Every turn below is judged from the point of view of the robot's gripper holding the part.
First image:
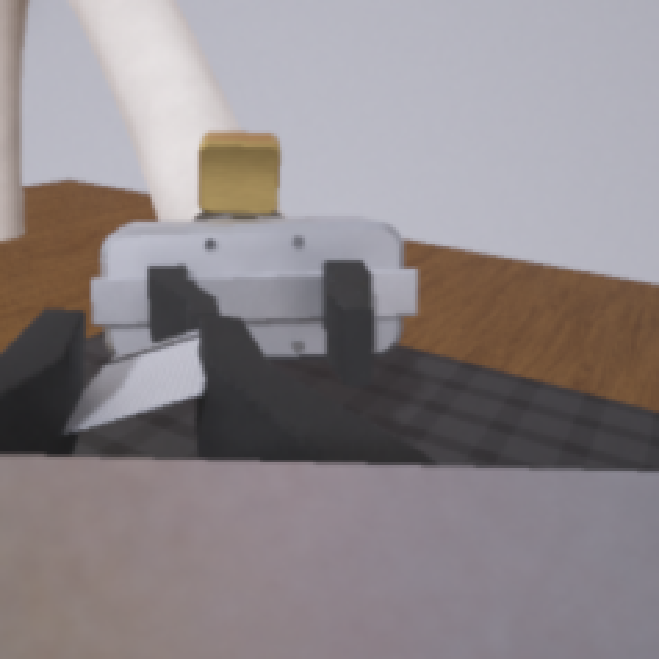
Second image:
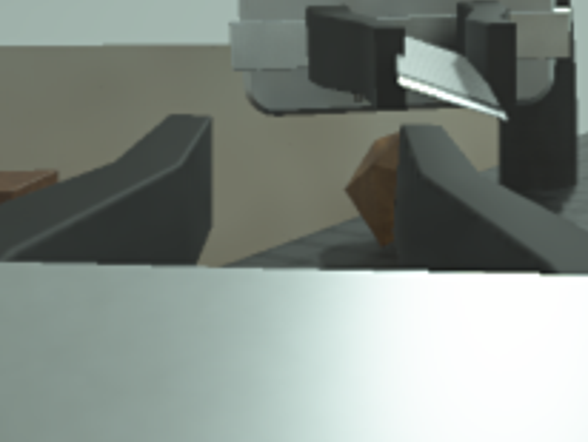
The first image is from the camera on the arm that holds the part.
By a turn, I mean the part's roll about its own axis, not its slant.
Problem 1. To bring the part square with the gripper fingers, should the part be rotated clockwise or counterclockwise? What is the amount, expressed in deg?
20° clockwise
